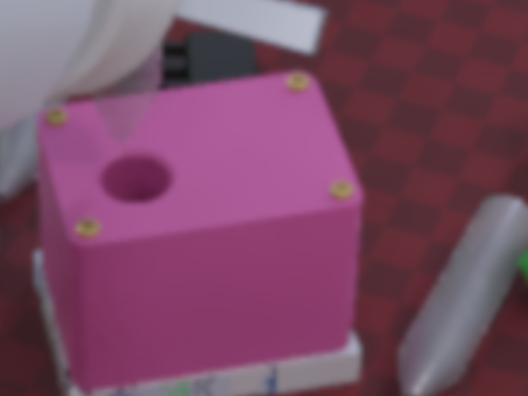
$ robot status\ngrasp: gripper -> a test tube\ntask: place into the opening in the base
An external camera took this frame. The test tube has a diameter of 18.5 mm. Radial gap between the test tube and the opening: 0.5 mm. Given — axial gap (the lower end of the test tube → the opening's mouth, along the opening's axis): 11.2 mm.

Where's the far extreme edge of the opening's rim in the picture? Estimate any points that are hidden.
[134, 151]
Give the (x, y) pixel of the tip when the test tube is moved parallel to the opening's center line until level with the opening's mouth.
[120, 168]
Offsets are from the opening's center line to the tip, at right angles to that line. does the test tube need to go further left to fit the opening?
no
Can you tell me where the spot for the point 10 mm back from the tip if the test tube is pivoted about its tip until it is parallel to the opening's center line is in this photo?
[120, 109]
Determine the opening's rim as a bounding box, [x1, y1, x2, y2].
[99, 151, 170, 200]
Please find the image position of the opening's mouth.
[135, 175]
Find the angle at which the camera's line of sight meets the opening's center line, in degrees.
47.2
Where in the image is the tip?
[120, 137]
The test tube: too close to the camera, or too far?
Too far
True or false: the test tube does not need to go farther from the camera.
True
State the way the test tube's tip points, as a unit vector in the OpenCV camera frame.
[-0.05, 0.82, 0.56]
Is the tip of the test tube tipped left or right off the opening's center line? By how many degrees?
3.0° left
